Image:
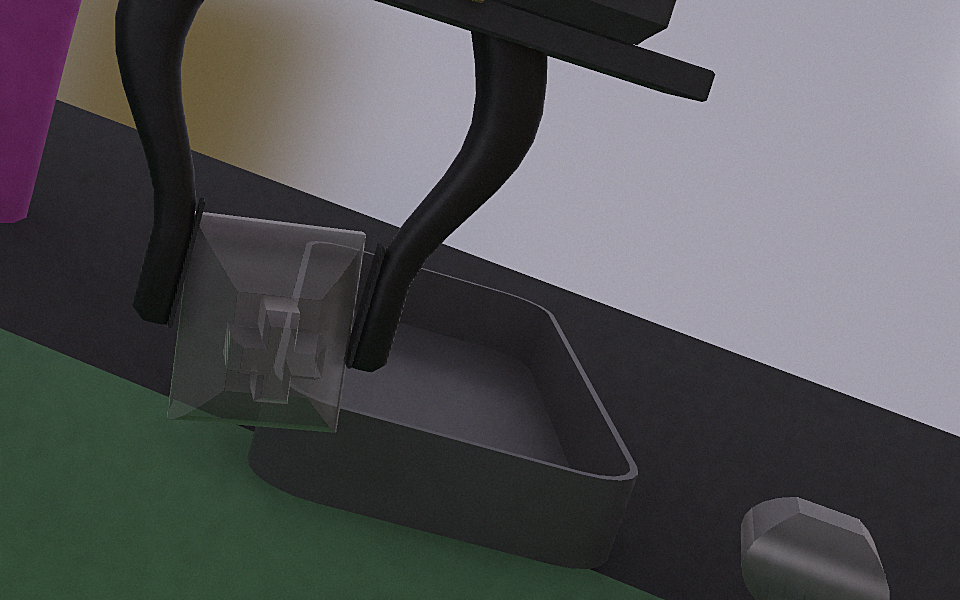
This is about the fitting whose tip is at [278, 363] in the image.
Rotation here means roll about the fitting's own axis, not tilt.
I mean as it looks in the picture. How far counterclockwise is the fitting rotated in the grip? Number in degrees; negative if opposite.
+8
